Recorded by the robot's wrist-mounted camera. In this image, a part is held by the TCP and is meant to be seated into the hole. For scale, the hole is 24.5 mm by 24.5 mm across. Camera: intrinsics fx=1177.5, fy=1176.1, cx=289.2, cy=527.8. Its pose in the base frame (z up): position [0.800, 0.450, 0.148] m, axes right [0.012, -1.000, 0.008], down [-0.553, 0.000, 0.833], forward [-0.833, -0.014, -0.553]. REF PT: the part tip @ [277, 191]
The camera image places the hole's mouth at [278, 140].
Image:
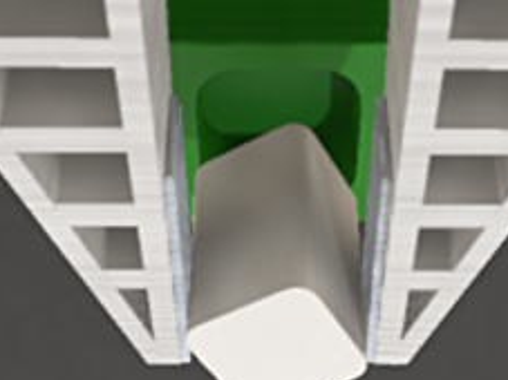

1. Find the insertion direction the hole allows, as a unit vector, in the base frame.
[0.00, 0.00, -1.00]
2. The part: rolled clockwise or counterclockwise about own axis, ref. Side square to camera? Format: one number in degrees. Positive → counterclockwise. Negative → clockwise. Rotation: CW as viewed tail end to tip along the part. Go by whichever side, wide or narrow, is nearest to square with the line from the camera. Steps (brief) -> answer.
Across its tip, its midline runs from [222, 216] to [334, 165]
Square to the camera, that would run from [212, 191] to [341, 191]
So it's rolled about 30° counterclockwise
Answer: 30
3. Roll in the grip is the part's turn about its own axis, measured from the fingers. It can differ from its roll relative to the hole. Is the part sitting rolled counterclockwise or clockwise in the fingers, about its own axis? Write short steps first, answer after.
Across its tip, its midline runs from [222, 216] to [334, 165]
Square in the fingers, that would run from [212, 191] to [341, 191]
So it's rolled about 30° counterclockwise
Answer: counterclockwise
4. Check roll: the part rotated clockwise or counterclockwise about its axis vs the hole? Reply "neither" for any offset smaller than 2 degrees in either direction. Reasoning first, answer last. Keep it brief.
Across its tip, its midline runs from [222, 216] to [334, 165]
Matched to the hole, that would run from [212, 191] to [341, 191]
So it's rolled about 30° counterclockwise
Answer: counterclockwise
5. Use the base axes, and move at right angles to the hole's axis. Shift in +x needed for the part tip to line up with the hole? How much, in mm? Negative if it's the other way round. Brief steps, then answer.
Move right ≈ 0.3 mm, along [0.01, -1.00, 0.00]
Move away from the camera ≈ 8.0 mm, along [-1.00, -0.01, 0.00]
x: 0.3 × 0.01 + 8.0 × -1.0 = -8.0 mm
Answer: -8.0
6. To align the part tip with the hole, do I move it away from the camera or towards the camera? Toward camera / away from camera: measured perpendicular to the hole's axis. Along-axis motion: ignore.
away
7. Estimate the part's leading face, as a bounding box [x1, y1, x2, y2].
[186, 116, 364, 257]
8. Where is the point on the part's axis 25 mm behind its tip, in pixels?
[277, 326]
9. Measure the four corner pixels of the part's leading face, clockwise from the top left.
[186, 172], [302, 116], [364, 210], [254, 257]
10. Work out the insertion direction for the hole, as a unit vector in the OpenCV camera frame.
[-0.01, -0.83, 0.55]
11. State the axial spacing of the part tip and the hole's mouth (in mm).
21.0 mm
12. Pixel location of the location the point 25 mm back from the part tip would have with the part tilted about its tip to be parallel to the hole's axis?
[277, 326]
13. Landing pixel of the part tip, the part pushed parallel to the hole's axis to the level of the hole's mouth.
[276, 94]
